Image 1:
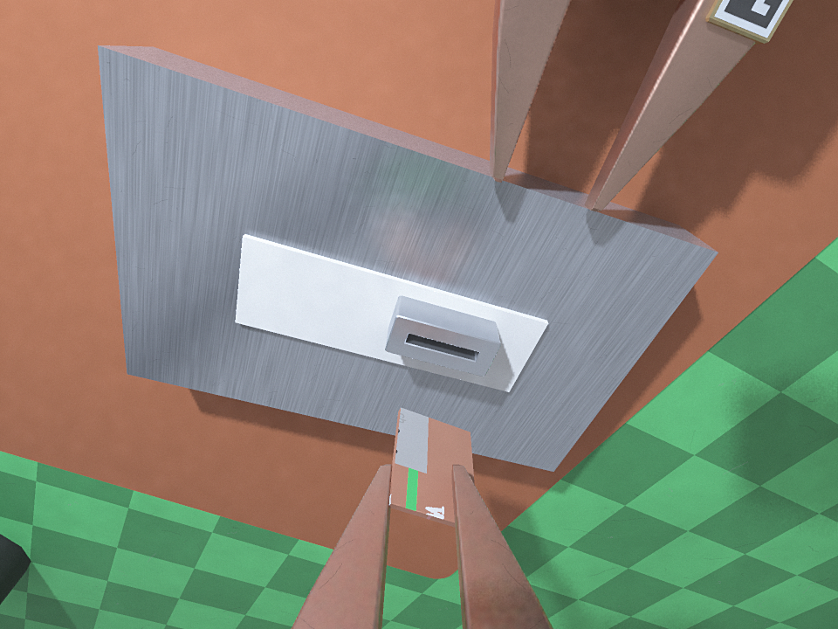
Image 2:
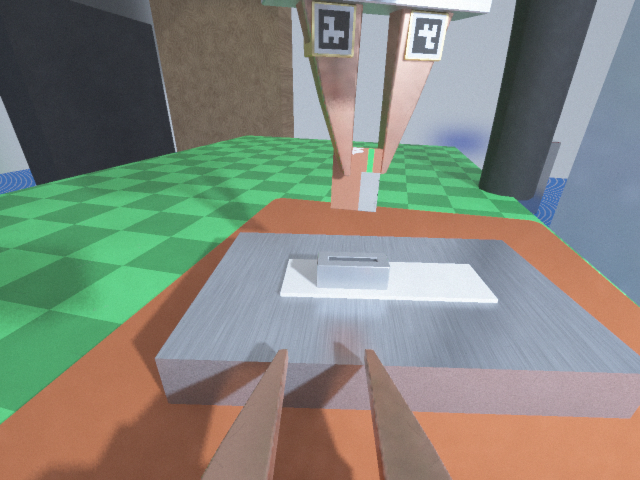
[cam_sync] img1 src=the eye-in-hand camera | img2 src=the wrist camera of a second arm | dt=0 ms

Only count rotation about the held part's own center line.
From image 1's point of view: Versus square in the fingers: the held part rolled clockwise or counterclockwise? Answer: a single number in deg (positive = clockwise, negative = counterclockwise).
+25

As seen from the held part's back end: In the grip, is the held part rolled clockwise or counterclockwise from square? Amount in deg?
Clockwise, 25 degrees

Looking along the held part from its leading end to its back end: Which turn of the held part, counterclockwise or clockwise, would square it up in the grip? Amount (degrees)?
Clockwise, 25 degrees

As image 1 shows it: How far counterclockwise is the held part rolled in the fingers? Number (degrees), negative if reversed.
-25
